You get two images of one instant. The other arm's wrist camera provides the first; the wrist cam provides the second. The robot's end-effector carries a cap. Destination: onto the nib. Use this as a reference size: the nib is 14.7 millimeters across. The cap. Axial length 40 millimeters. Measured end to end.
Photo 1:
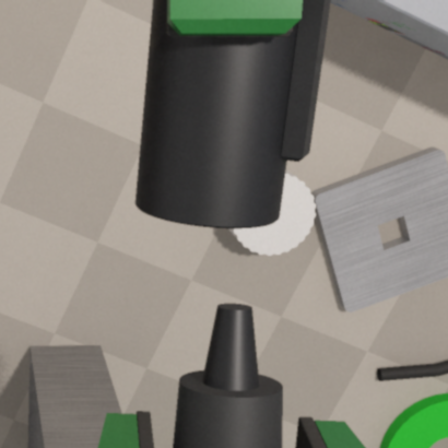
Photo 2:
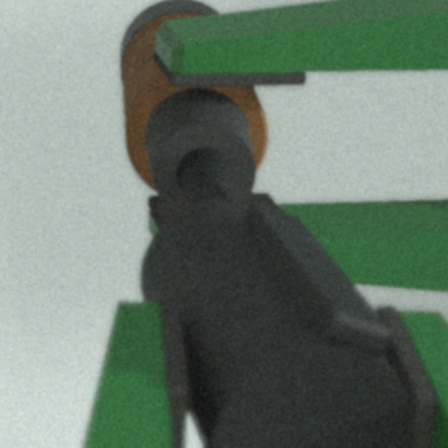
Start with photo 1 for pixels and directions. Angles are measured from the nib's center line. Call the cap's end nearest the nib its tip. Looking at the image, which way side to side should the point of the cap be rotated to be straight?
Right
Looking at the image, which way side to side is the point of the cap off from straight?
Left
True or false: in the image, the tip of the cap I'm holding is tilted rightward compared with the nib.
False
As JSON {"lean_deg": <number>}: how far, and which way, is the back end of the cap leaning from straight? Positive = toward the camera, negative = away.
{"lean_deg": 6.9}
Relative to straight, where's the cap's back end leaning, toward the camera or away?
It's leaning toward the camera.
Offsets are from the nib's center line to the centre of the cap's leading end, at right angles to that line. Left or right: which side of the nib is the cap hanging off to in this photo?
left
